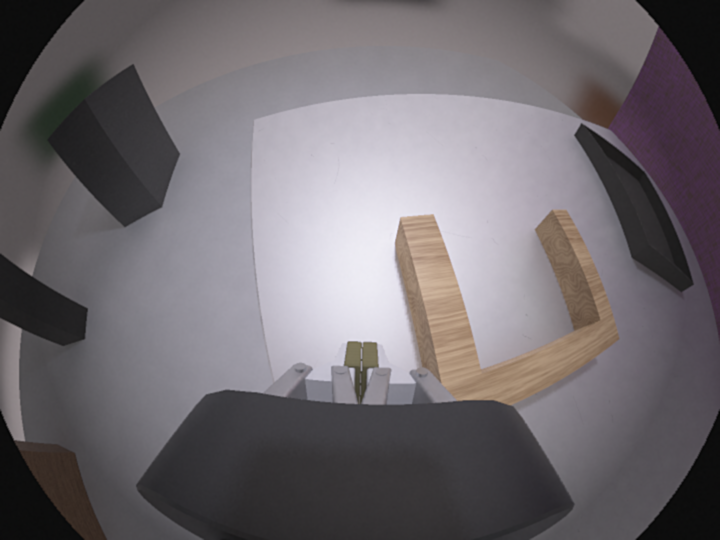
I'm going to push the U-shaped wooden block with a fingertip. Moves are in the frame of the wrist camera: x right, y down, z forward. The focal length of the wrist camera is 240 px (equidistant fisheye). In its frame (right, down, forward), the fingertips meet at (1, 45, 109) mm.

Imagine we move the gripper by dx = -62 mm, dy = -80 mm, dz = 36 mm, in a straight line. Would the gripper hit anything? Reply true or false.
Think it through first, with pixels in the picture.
Path of the gripper's tip: (361, 363) to (265, 215)
Height above the table: 22 mm to 25 mm
Nothing is in the way.
Answer: false
